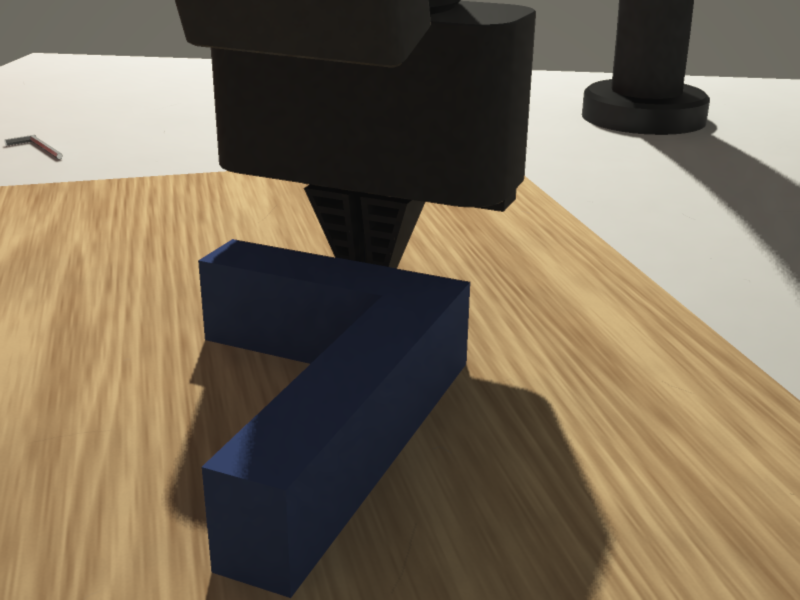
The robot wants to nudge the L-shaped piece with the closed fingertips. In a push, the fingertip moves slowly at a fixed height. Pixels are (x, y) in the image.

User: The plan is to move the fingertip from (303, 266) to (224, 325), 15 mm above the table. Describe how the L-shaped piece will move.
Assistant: It slides, and turns counterclockwise by about 20° (seen from above).
